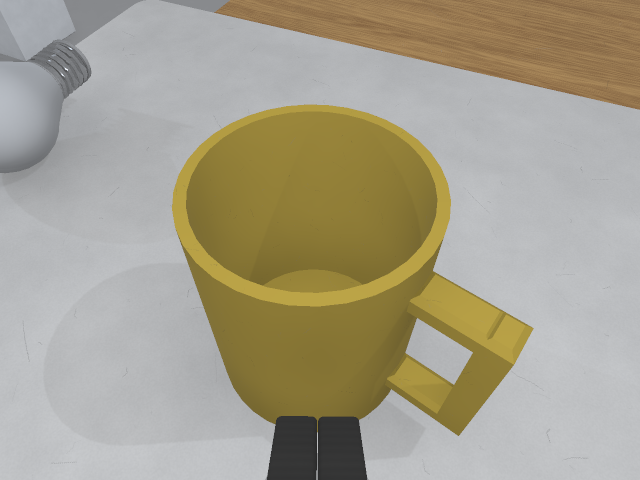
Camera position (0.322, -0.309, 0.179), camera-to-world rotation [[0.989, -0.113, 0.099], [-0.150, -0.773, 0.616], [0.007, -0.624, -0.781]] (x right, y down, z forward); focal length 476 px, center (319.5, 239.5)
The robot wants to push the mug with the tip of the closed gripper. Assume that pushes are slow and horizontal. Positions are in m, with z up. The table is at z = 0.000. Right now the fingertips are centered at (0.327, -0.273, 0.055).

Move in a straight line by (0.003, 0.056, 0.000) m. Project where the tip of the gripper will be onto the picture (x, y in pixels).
(301, 255)

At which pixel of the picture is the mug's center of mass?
(327, 299)

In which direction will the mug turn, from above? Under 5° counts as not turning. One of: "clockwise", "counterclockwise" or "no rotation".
clockwise
